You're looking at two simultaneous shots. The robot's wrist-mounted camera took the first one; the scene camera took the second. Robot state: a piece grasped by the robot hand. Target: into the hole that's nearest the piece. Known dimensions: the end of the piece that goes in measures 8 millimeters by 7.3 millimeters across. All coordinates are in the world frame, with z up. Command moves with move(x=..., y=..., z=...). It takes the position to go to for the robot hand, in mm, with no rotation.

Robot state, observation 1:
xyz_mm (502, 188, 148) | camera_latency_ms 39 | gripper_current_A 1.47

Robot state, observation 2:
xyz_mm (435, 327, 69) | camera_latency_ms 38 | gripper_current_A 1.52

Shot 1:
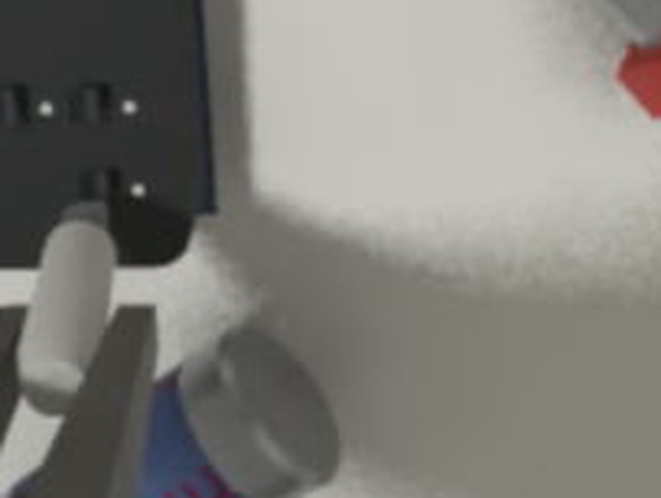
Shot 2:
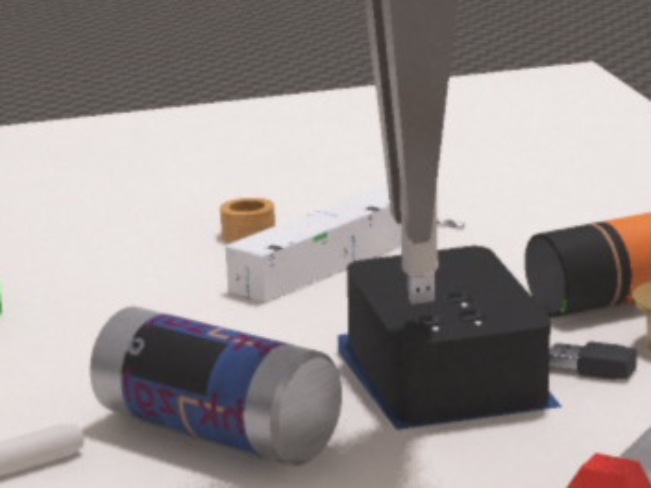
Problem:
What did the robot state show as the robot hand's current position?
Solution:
(435, 327, 69)
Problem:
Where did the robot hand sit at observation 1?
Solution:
(502, 188, 148)
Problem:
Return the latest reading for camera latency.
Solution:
38 ms
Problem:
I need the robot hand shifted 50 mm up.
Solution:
move(x=435, y=327, z=119)
